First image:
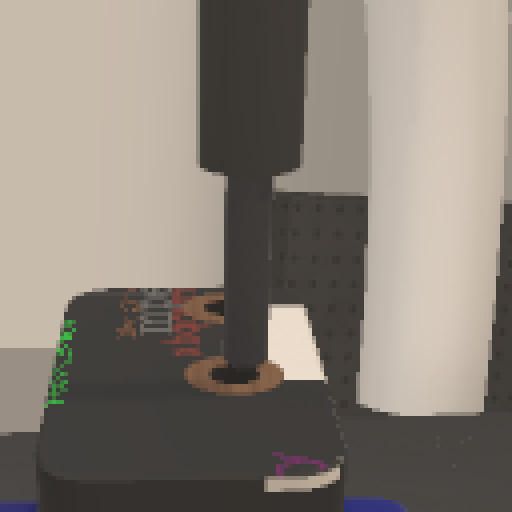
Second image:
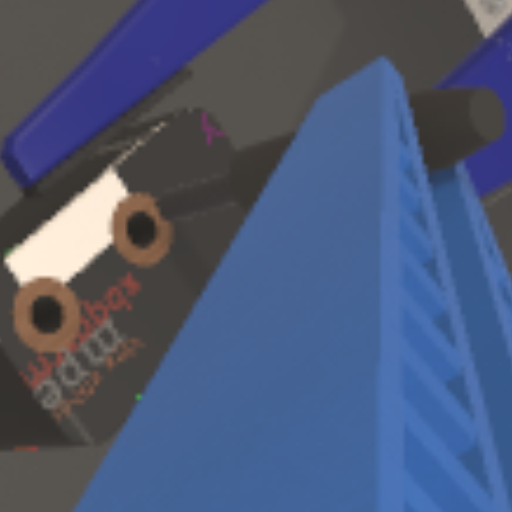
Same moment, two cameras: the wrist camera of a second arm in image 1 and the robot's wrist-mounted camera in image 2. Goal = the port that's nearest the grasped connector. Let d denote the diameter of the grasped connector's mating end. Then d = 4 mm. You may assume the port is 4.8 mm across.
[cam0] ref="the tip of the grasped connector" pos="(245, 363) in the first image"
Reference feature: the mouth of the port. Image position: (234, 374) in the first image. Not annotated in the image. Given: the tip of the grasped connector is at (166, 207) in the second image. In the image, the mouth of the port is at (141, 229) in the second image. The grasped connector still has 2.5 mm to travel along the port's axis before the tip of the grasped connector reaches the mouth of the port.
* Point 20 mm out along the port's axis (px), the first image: (236, 157)
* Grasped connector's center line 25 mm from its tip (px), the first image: (251, 74)
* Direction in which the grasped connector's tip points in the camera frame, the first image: [0.00, 0.87, 0.49]
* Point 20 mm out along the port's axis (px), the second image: (238, 206)
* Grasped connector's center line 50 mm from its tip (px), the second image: (454, 123)
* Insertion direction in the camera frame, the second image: [-0.68, 0.11, 0.72]
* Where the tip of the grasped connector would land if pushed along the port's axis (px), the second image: (154, 210)
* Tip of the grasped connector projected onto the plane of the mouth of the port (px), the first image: (244, 389)
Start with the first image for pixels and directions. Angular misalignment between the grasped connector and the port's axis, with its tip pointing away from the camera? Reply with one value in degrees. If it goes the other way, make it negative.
2
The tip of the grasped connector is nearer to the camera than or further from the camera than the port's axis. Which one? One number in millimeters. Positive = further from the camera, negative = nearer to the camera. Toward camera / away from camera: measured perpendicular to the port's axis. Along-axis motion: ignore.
-3.3
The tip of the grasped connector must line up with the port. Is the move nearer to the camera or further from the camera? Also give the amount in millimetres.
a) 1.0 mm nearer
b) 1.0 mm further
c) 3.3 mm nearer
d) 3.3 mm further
d
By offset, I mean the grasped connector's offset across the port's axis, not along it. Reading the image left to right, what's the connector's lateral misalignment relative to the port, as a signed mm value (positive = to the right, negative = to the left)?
+0.9 mm
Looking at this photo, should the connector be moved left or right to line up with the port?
It should be moved left.
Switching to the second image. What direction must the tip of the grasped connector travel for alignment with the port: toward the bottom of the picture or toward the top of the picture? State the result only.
Down
